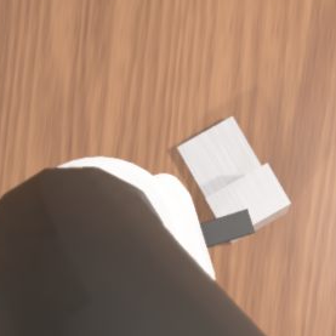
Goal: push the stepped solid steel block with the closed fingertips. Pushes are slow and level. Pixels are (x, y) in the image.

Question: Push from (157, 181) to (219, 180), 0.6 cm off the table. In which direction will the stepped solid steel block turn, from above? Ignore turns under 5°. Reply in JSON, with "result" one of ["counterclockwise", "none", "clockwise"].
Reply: {"result": "clockwise"}

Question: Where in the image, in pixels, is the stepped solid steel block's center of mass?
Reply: (241, 194)
